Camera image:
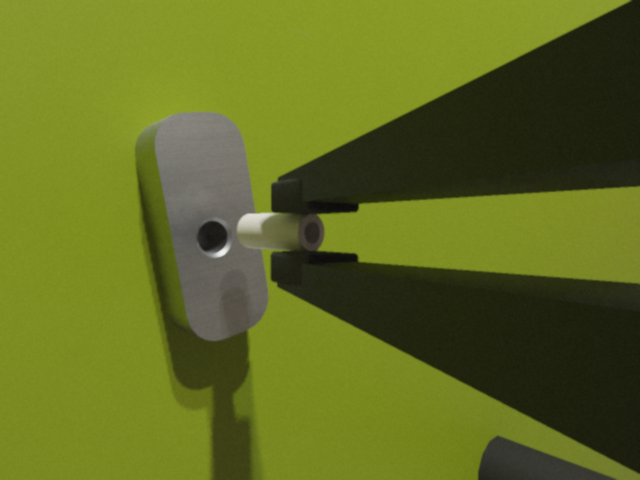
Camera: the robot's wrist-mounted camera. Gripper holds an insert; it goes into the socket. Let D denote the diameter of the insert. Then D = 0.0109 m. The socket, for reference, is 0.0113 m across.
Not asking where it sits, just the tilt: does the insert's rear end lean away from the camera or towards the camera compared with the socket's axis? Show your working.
Leading end at [250, 230]
20 mm back along its center line: [295, 232]
If it were straight, that would be at [288, 231]
The difference has a component of 6.7 px away from the camera
At about 2.77 px/mm, that's 6.7 / 2.77 = 2.4 mm
Its rear end leans asin(2.4 / 20) = 7° that way, so its leading end points towards the camera
Final answer: away
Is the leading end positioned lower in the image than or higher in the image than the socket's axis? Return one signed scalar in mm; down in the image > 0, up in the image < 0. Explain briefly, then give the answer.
Leading end at [250, 230], socket at [214, 237]
Gap along the axis ≈ 15.2 mm
Pushed straight in, it lands at [226, 230]
Its miss has a component of 7.2 px up in the image
Scale that way ≈ 2.94 px/mm
Offset = 7.2 / 2.94 = 2.4 mm
Final answer: -2.4
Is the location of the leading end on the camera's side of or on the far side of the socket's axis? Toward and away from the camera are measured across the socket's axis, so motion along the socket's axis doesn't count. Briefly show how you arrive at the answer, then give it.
Leading end at [250, 230], socket at [214, 237]
Gap along the axis ≈ 15.2 mm
Pushed straight in, it lands at [226, 230]
Its miss has a component of 12.1 px away from the camera
Scale that way ≈ 2.64 px/mm
Offset = 12.1 / 2.64 = 4.6 mm
Final answer: far side
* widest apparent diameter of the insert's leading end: 34 px
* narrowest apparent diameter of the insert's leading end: 27 px
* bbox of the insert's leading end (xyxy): [237, 213, 263, 247]
